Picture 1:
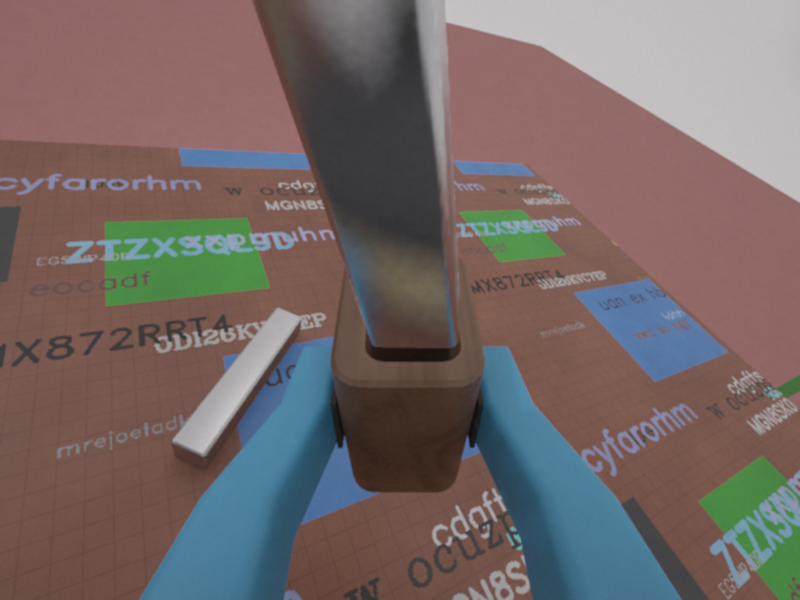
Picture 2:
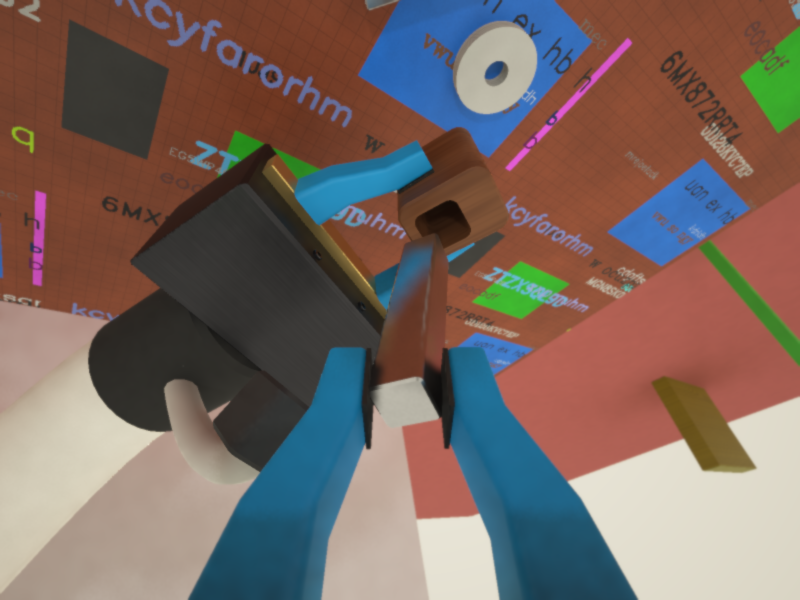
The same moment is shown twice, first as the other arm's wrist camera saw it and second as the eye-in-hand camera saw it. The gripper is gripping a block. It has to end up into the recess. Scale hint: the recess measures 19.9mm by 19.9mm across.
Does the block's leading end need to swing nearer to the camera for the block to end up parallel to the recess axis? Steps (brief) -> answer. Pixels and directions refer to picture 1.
If it were straight, the block would be seen about 43° from end-on
It's seen about 39° from end-on
Its back end leans 43 - 39 = 4° nearer to the camera, so its leading end points further from the camera
Answer: yes

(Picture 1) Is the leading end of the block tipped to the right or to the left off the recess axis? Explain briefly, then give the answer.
Leading end at [416, 314]
30 mm back along its center line: [389, 162]
If it were straight, that would be at [424, 151]
The difference has a component of 34.1 px to the left
At about 8.06 px/mm, that's 34.1 / 8.06 = 4.2 mm
Its back end leans asin(4.2 / 30) = 8° that way, so its leading end points to the right
Answer: right

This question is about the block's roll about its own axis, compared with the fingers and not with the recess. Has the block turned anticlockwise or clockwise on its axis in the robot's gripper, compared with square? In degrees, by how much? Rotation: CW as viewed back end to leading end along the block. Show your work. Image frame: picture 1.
Across its leading end, its midline runs from [380, 314] to [455, 314]
Square in the fingers, that would run from [385, 303] to [451, 327]
So it's rolled about 23° anticlockwise
Answer: anticlockwise, 23°

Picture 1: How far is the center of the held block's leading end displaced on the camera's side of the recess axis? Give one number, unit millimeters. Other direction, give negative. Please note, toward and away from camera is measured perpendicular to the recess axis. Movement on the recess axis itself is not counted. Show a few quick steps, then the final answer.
Picture 1: leading end at [416, 314], recess at [412, 324]
Picture 2: leading end at [426, 253], recess at [443, 226]
Let g be the gap along the axis, d the offset away from picture 1's camera, and s the offset to the right in picture 1
s ≈ 0.8 mm
In picture 1 it looks 1.7 mm out along the axis: 0.67 g + 0.74 d - 0.01 s = 1.7
In picture 2 it looks -8.8 mm across the axis (right is positive): 0.97 d + 0.23 s = -8.8
Solving: g = 12.8 mm, d = -9.3 mm
Answer: +9.3

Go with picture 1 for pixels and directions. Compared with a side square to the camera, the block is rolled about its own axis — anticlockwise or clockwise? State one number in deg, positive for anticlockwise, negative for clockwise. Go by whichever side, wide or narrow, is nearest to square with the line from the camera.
-13

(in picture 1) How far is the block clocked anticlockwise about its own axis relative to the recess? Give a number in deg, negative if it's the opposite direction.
-7

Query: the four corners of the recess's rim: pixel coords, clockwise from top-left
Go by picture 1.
[369, 292], [453, 292], [463, 361], [363, 361]

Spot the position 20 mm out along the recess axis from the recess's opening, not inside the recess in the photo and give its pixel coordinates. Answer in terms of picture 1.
[414, 251]

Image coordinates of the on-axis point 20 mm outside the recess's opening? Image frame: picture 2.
[448, 251]

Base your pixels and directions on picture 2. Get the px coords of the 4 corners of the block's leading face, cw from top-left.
[404, 244], [436, 233], [447, 262], [417, 271]

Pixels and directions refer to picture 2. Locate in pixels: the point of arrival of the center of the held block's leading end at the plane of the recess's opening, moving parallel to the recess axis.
[424, 237]

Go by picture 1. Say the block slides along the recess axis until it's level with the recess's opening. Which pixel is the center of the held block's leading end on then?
[415, 359]

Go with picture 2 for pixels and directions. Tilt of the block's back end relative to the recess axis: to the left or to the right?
left

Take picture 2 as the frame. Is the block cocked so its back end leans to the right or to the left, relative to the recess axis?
left
